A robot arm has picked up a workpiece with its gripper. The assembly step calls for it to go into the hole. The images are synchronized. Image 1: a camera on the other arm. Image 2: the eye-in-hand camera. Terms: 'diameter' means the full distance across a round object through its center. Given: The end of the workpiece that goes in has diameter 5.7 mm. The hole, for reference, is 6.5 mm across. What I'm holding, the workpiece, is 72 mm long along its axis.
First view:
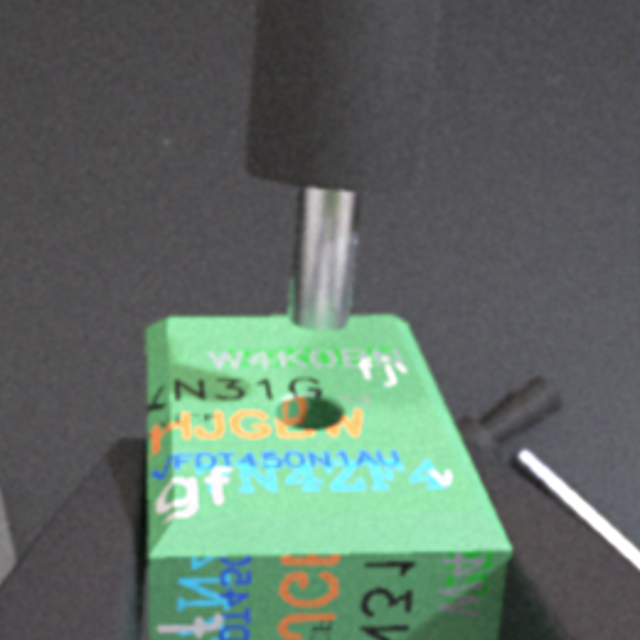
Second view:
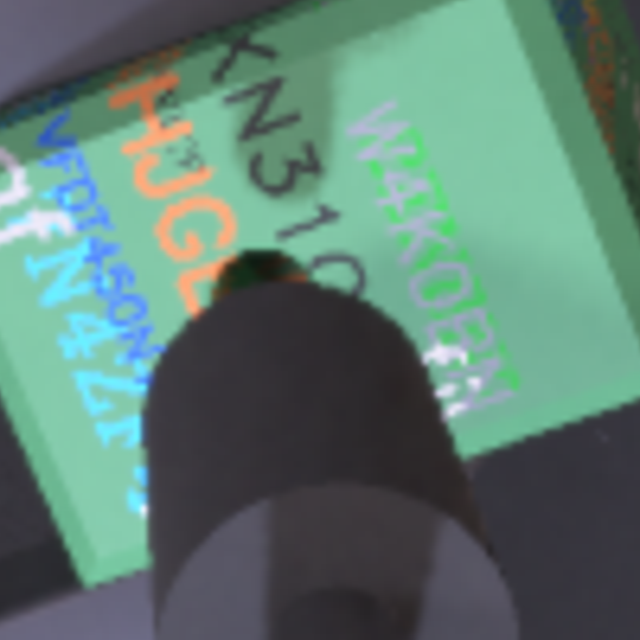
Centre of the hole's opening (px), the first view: [308, 411]
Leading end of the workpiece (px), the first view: [317, 322]
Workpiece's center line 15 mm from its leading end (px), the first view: [332, 165]
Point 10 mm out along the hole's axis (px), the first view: [313, 317]
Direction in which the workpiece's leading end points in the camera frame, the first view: [-0.06, 0.97, 0.22]
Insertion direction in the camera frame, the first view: [-0.01, 0.93, 0.37]
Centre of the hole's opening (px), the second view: [263, 300]
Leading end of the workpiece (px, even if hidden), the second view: [273, 345]
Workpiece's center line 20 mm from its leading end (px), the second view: [297, 459]
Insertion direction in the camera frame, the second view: [0.16, -0.25, 0.95]
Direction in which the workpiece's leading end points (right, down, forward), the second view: [-0.01, -0.26, 0.97]
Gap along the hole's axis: 9 mm
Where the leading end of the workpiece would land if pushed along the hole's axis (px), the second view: [289, 302]
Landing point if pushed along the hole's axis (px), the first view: [313, 403]

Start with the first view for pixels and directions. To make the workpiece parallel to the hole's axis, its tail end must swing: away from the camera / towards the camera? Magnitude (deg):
10 deg towards

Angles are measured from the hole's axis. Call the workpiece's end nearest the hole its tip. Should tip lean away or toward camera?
away

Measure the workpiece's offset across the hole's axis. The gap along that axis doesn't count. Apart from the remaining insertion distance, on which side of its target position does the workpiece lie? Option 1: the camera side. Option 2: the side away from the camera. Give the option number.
2

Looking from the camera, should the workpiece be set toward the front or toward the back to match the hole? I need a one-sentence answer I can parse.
It should be set toward the front.

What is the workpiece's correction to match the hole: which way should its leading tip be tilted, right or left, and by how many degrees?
Right, 2 degrees

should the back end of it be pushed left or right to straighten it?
left
